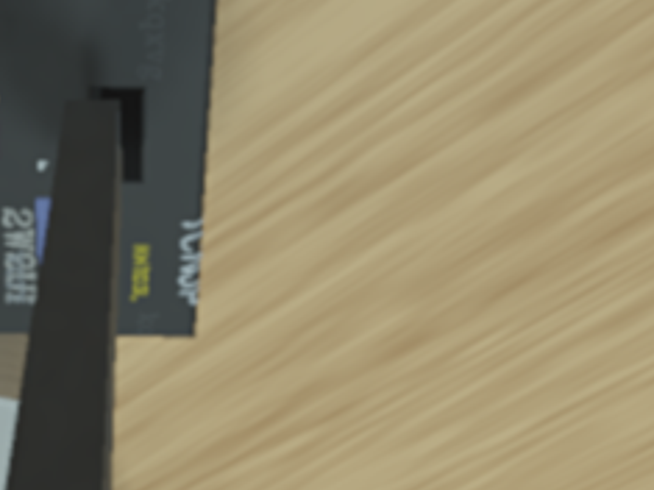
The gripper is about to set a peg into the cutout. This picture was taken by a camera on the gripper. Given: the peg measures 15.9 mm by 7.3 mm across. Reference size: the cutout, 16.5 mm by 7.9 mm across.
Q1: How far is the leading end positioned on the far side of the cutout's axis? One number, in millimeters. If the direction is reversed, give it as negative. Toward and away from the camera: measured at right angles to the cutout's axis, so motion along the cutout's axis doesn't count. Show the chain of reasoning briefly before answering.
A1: Leading end at [94, 150], cutout at [116, 136]
Gap along the axis ≈ 8.6 mm
Pushed straight in, it lands at [98, 117]
Its miss has a component of 17.1 px to the near side
Scale that way ≈ 5.7 px/mm
Offset = 17.1 / 5.7 = 3.0 mm
So: -3.0

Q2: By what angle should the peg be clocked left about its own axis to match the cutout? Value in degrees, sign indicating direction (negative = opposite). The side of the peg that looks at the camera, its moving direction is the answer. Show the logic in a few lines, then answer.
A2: Across its leading end, its midline runs from [67, 150] to [120, 150]
Matched to the cutout, that would run from [67, 150] to [120, 151]
So it's rolled about 2° left
So: -2

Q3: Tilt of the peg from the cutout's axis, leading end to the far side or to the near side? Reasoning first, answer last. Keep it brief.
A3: Leading end at [94, 150]
50 mm back along its center line: [66, 466]
If it were straight, that would be at [53, 480]
The difference has a component of 14.9 px to the near side
At about 7.83 px/mm, that's 14.9 / 7.83 = 1.9 mm
Its back end leans asin(1.9 / 50) = 2° that way, so its leading end points to the far side
So: Far side

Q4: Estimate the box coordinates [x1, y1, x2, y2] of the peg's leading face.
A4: [65, 100, 121, 198]

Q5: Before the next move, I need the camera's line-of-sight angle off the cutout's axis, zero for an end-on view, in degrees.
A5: 34°

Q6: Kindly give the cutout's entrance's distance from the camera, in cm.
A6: 13.1 cm

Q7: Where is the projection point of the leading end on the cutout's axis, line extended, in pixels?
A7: [113, 170]
